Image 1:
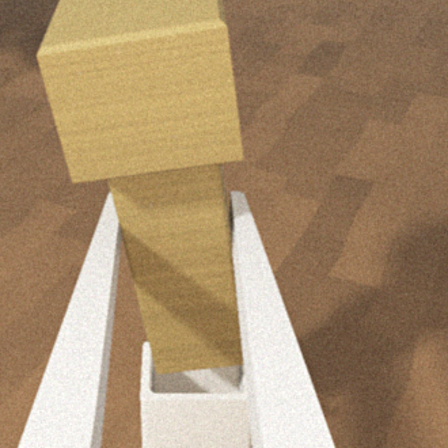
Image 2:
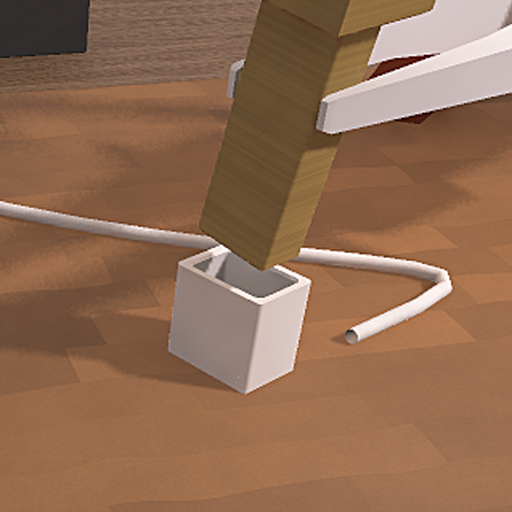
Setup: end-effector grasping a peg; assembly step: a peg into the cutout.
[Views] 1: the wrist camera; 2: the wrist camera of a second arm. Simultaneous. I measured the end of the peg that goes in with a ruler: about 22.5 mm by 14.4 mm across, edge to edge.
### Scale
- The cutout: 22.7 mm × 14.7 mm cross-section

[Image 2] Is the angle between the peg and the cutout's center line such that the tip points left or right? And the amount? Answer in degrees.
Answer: 7 deg left
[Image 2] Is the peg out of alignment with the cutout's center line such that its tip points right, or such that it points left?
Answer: left
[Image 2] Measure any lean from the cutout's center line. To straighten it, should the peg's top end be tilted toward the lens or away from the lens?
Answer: Away from the lens, 5 degrees.
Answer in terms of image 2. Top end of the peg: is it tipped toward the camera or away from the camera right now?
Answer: toward
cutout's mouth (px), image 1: [197, 369]
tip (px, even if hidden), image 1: [201, 350]
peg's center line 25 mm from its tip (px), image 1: [186, 271]
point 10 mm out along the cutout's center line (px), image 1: [198, 340]
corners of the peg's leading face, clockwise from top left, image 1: [161, 337], [241, 328], [245, 364], [160, 374]
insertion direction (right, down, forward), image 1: [0.00, 0.84, 0.55]
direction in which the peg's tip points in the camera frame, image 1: [0.16, 0.82, 0.54]
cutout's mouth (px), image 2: [243, 272]
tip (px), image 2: [246, 243]
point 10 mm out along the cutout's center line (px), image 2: [250, 235]
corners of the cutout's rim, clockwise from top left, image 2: [190, 263], [229, 248], [298, 280], [259, 297]
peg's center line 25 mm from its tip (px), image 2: [276, 152]
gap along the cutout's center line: 0.007 m
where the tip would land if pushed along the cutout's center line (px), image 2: [242, 270]
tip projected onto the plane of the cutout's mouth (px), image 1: [201, 371]
